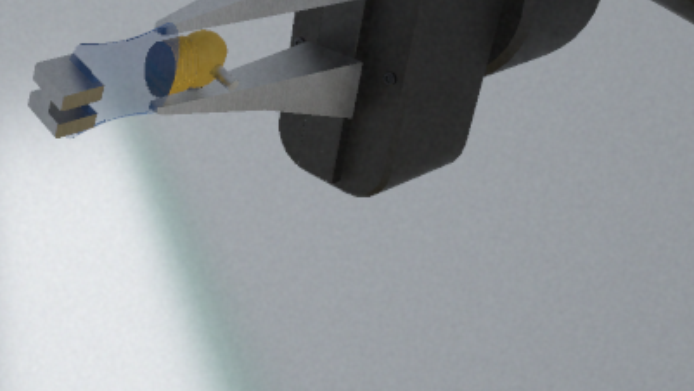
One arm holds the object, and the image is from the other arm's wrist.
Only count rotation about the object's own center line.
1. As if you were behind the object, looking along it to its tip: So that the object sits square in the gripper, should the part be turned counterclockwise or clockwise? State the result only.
clockwise
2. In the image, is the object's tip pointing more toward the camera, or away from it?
toward
